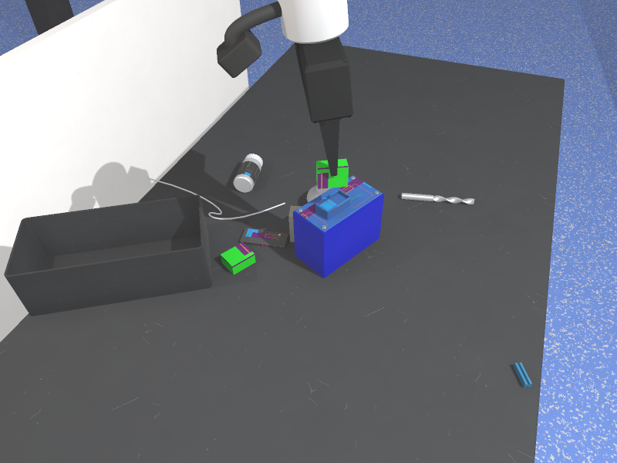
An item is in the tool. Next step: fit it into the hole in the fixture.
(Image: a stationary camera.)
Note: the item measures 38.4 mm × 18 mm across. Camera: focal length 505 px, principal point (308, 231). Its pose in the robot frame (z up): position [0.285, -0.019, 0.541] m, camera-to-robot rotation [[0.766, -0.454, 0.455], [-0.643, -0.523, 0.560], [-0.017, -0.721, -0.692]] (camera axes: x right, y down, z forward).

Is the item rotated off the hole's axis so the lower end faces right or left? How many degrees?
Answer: 0°
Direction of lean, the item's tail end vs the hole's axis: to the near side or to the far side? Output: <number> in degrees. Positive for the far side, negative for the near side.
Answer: 0
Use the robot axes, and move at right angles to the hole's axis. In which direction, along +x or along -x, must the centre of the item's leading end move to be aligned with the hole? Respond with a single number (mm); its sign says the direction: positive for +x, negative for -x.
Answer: 3.6
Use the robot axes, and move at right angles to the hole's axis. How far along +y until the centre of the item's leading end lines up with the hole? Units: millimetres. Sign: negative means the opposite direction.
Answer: 0.6
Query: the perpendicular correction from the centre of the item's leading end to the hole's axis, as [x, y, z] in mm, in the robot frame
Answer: [3.6, 0.6, 0.0]
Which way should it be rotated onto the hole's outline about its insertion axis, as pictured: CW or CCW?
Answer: CCW
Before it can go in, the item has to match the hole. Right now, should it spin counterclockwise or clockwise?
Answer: counterclockwise
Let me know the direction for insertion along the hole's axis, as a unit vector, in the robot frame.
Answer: [0.00, 0.00, -1.00]
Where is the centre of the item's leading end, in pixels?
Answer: (331, 183)
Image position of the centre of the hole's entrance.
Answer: (333, 199)
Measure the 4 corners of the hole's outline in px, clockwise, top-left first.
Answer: (316, 203), (338, 189), (349, 196), (327, 210)
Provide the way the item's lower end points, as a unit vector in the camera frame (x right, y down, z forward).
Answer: [0.02, 0.72, 0.69]
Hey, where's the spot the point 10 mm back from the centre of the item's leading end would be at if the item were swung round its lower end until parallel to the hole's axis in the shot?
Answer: (332, 177)
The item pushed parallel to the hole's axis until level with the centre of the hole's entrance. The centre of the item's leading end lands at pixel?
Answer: (331, 201)
